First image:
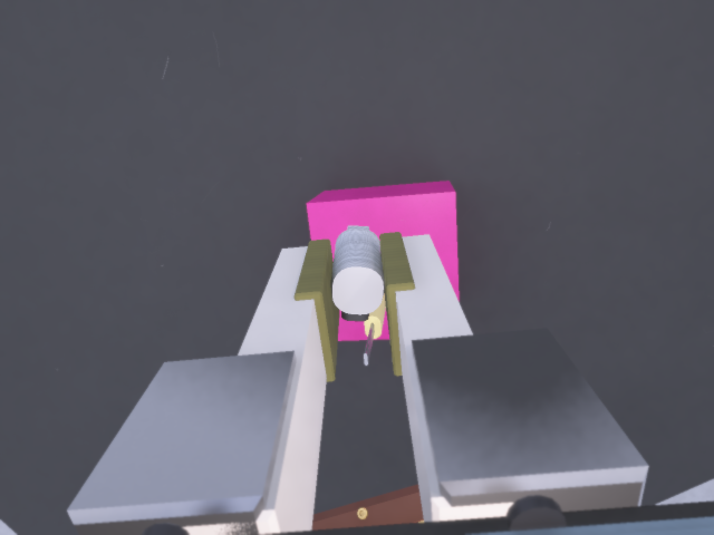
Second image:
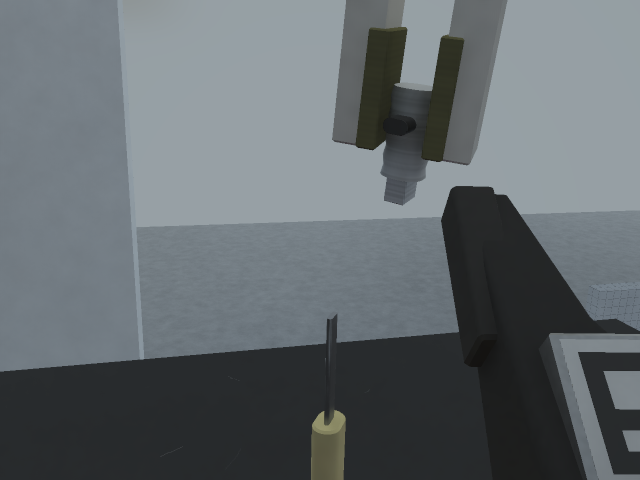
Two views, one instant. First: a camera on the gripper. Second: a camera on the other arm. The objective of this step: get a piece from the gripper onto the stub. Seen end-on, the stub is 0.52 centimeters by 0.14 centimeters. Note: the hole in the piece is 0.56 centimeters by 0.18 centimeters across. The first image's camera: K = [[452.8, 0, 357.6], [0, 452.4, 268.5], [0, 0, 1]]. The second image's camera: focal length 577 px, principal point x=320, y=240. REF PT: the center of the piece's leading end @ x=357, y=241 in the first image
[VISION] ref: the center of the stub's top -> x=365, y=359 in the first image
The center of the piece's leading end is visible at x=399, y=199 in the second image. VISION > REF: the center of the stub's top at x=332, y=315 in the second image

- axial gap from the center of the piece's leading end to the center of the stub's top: 20.1 mm
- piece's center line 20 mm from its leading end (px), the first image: x=357, y=267
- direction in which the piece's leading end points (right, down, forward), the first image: [0.00, -0.40, 0.92]
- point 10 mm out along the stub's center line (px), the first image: x=362, y=372
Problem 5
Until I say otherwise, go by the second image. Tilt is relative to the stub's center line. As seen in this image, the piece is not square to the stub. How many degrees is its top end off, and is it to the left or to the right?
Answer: 5 degrees, to the right
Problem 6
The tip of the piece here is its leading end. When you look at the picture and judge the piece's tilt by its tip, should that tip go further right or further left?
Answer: The tip should go further right.
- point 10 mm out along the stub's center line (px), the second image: x=333, y=276
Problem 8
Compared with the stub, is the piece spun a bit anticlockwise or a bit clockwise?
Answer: clockwise
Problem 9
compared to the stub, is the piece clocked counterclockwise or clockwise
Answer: clockwise
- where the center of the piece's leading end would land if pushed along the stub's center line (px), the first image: x=364, y=227
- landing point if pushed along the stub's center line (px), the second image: x=395, y=260
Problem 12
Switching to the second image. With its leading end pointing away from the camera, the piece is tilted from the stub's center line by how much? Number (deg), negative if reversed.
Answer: 8
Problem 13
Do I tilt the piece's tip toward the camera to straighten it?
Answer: Yes.
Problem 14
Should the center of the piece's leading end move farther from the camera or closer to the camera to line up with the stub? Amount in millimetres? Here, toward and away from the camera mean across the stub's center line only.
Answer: 49.6 mm closer
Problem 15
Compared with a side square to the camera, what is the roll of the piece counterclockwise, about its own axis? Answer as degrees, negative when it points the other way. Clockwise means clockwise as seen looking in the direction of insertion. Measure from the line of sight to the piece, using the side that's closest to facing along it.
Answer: -19
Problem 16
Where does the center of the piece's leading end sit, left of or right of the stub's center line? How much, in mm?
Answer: 16.8 mm right
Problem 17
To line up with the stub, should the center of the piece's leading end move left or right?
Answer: left
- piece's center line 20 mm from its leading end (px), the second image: x=409, y=136
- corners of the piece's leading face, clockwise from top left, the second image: x=383, y=200, x=395, y=192, x=415, y=197, x=403, y=205
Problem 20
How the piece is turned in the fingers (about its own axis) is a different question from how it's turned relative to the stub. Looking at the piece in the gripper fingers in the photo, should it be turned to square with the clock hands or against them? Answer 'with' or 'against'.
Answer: against
